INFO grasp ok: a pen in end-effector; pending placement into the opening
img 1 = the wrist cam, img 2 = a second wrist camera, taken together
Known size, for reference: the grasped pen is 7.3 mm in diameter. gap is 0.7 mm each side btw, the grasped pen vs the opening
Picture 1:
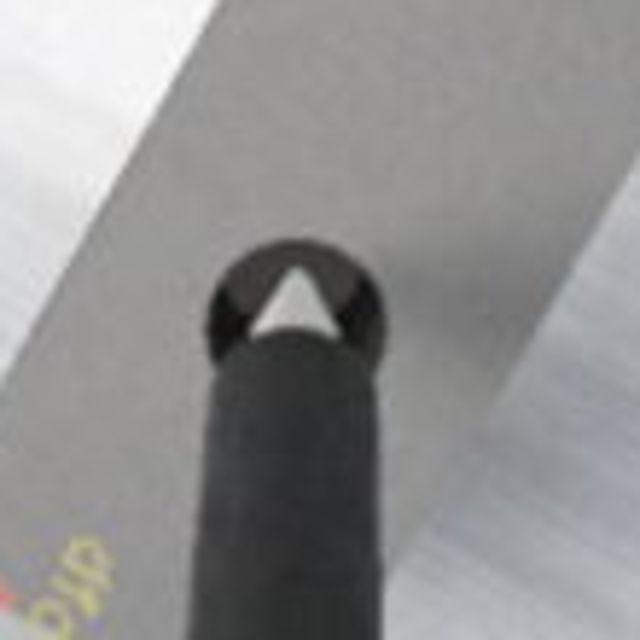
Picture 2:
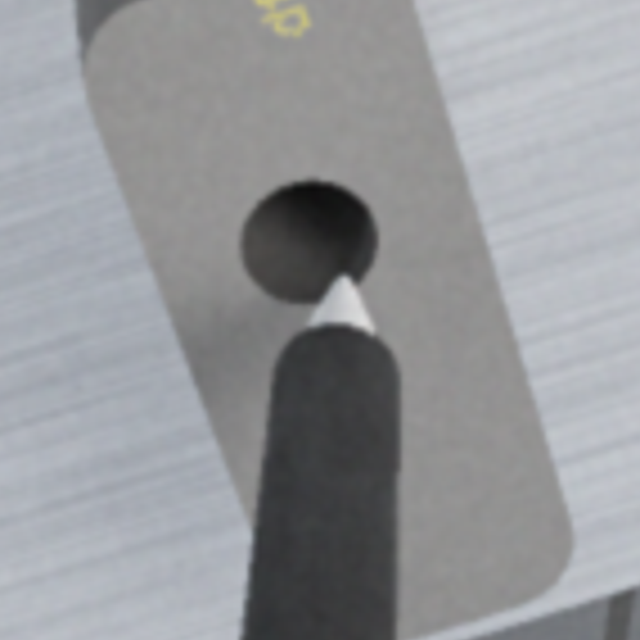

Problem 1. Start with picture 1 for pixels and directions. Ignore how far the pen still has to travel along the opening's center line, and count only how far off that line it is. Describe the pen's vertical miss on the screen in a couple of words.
Too far up
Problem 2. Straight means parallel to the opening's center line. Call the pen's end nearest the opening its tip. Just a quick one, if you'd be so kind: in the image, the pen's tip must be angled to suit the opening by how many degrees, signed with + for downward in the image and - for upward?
+12°
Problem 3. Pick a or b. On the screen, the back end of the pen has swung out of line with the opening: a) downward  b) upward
a
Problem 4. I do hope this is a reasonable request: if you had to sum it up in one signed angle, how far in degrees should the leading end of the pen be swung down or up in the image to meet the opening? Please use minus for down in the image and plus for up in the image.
-12°
